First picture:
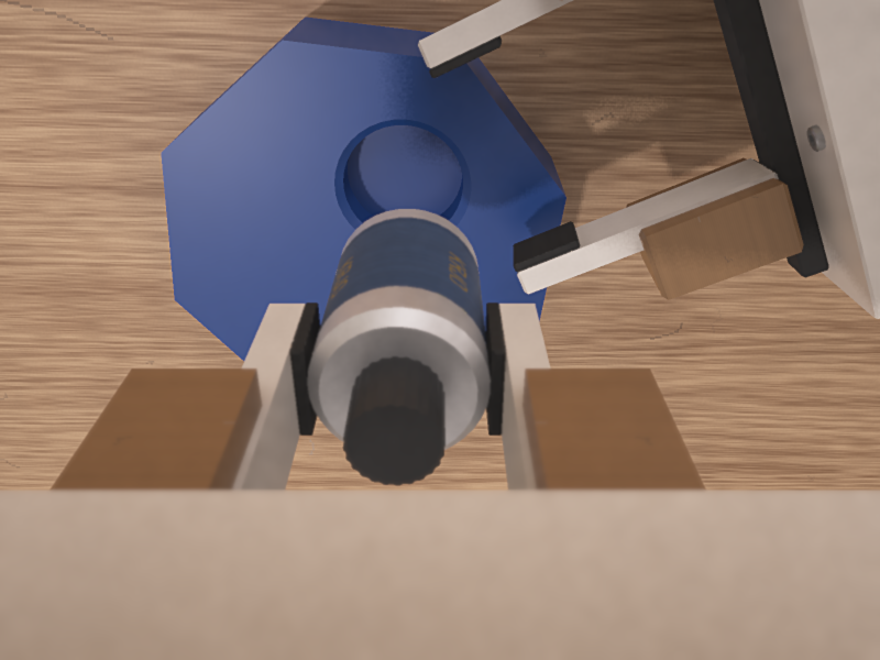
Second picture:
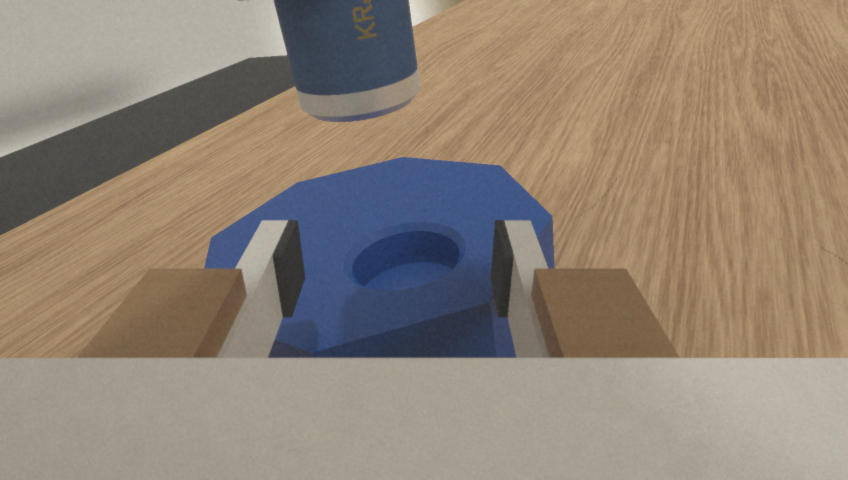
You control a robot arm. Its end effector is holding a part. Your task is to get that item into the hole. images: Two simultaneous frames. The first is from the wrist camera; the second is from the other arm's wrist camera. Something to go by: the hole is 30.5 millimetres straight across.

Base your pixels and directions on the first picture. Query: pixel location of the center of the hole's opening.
(402, 187)

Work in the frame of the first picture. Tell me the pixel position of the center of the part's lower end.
(409, 270)

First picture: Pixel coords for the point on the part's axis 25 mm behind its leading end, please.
(403, 332)

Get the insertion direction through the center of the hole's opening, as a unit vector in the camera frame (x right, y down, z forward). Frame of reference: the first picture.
[0.01, -0.53, 0.85]

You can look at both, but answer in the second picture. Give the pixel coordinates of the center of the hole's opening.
(404, 253)

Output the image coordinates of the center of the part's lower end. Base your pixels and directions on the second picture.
(361, 103)

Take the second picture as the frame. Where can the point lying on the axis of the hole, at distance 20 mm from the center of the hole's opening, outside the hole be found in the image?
(390, 188)

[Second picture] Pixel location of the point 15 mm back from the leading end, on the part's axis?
(349, 36)

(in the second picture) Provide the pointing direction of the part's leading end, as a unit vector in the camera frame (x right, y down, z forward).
[0.12, 0.84, 0.53]

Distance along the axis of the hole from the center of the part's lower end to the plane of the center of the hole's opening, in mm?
44 mm

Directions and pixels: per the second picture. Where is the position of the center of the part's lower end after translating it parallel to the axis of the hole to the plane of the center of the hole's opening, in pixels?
(396, 259)

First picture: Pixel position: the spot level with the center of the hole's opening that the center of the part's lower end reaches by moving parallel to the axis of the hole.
(416, 190)

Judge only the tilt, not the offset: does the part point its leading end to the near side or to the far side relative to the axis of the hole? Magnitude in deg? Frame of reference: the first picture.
2 degrees to the far side

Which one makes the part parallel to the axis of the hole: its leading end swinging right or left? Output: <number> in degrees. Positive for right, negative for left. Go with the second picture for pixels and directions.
+2

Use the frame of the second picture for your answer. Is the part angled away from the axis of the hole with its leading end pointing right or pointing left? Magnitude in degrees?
2 degrees left
